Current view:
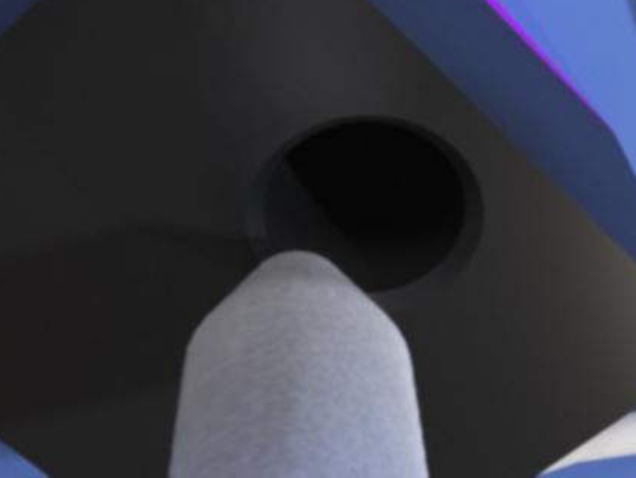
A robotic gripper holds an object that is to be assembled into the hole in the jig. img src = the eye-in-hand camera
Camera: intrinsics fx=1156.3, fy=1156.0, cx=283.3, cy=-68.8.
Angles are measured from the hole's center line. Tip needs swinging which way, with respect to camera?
Toward the camera.
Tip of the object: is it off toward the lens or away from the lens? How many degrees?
Away from the lens, 3°
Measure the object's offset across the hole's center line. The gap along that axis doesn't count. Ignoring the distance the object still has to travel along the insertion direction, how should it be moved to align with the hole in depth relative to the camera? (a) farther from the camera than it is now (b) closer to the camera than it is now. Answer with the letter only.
b
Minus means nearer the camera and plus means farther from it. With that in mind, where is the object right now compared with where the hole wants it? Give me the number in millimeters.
+7 mm
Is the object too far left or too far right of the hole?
left
